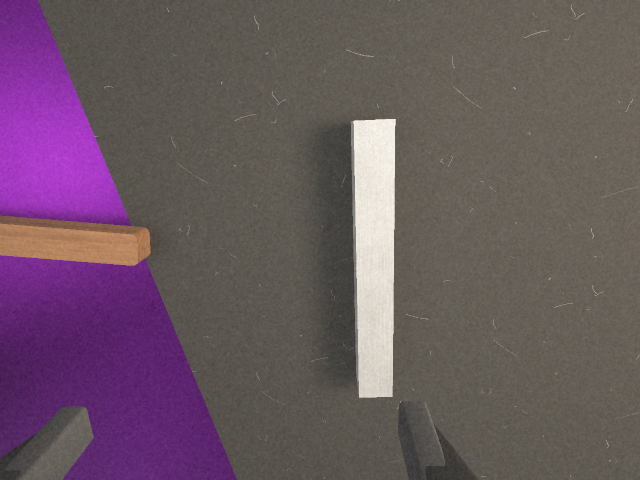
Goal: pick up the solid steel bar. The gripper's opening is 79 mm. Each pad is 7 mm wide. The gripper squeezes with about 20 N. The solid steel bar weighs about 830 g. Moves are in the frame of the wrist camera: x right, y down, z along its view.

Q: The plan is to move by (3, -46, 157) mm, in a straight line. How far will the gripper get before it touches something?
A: About 135 mm

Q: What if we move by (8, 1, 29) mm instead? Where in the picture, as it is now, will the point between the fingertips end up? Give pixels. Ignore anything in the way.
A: (283, 381)

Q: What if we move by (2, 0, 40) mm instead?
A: (270, 367)

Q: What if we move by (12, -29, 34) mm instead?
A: (297, 289)

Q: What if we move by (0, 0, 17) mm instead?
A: (254, 393)

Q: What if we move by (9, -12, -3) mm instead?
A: (278, 378)
